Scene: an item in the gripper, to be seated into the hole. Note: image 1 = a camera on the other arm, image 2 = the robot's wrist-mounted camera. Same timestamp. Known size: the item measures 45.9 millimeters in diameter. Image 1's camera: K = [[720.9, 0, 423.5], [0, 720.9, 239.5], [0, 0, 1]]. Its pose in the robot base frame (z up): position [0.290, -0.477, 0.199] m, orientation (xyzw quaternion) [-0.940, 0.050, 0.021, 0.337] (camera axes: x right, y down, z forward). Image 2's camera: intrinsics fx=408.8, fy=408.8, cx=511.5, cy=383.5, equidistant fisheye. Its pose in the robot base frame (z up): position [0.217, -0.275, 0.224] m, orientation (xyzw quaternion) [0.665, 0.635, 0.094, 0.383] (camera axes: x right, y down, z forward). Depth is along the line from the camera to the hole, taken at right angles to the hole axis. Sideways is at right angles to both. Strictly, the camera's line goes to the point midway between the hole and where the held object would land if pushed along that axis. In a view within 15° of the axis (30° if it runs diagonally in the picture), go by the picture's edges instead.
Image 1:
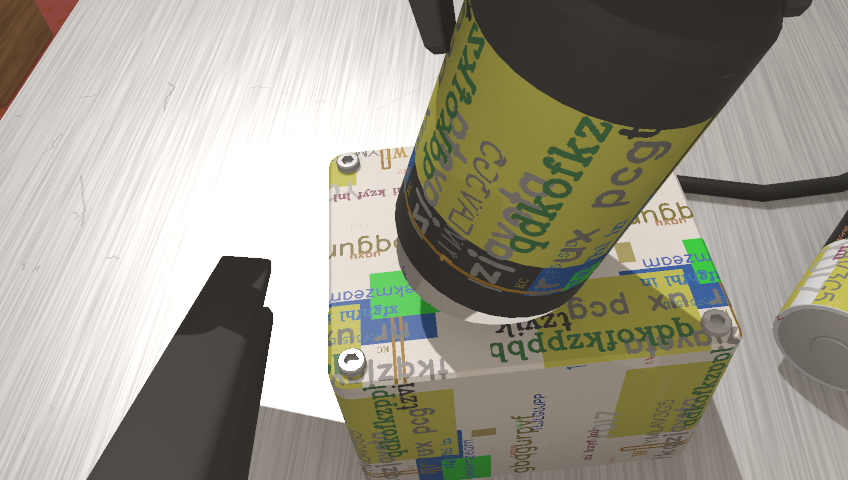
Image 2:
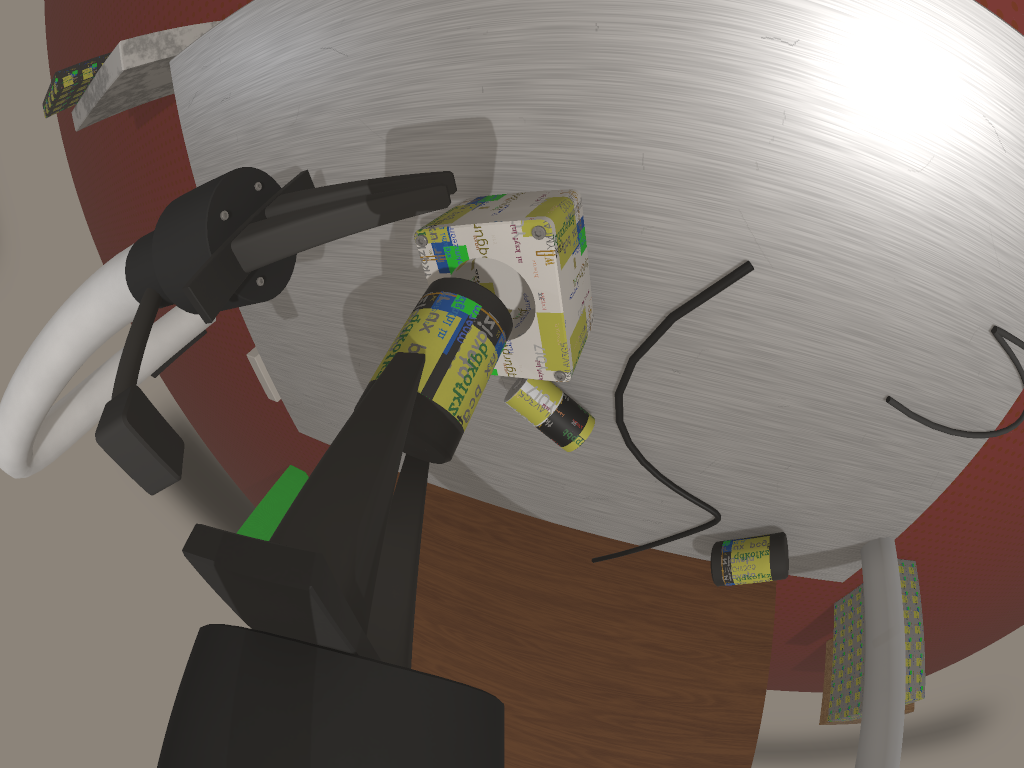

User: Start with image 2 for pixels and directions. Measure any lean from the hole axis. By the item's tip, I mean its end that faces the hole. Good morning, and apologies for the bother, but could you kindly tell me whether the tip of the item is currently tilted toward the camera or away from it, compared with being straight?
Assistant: Toward
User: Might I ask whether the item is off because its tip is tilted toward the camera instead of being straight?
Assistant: Yes
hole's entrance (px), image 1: (494, 240)
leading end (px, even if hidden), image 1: (492, 233)
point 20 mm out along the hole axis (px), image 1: (495, 183)
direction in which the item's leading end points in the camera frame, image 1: [-0.24, 0.57, 0.79]
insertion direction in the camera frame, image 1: [0.07, 0.63, 0.77]
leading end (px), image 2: (470, 308)
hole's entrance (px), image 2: (490, 301)
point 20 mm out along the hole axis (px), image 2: (472, 321)
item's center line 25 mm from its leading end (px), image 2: (448, 348)
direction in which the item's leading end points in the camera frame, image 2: [0.36, -0.82, 0.44]
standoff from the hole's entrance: 10.1 mm
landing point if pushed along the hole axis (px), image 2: (479, 298)
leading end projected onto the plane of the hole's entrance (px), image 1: (492, 260)
